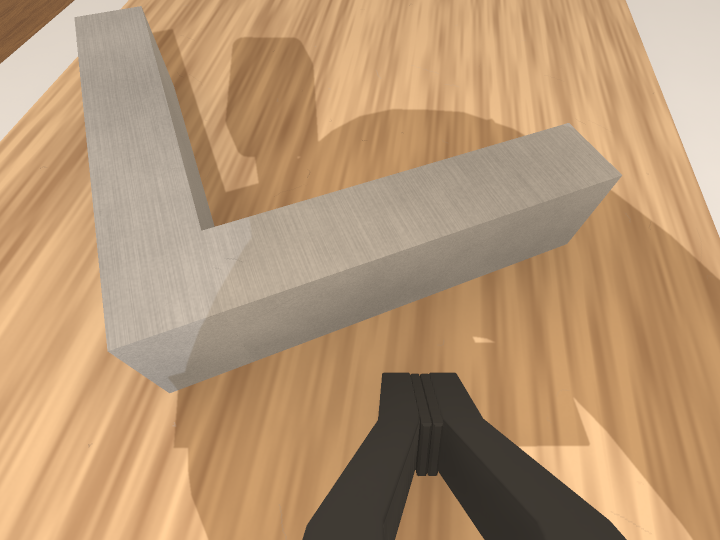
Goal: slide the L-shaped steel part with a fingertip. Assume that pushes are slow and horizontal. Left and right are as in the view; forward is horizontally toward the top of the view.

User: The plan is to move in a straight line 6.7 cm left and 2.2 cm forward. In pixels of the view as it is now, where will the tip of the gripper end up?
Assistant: [176, 315]

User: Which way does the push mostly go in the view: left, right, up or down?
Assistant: left

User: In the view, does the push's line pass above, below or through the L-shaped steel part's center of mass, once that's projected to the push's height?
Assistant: Below it

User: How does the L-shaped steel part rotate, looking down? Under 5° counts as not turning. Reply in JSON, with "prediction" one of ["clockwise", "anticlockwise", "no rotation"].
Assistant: {"prediction": "clockwise"}

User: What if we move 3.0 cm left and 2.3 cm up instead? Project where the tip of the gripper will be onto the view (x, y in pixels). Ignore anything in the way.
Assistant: [288, 368]
